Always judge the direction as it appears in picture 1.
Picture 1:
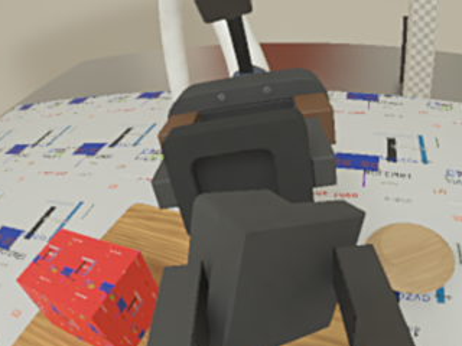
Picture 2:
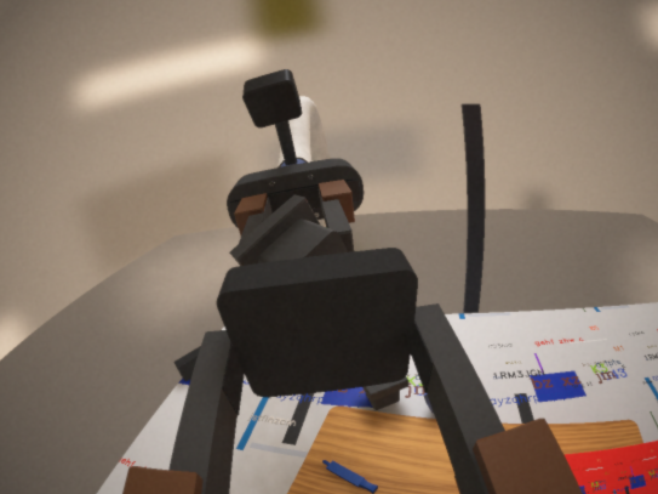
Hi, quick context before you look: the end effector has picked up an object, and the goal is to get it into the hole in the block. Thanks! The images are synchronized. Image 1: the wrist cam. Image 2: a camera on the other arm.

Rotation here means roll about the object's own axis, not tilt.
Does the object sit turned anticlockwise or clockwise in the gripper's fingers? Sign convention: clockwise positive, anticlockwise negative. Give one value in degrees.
+19.9
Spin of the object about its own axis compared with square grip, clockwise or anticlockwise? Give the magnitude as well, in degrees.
19.9° clockwise
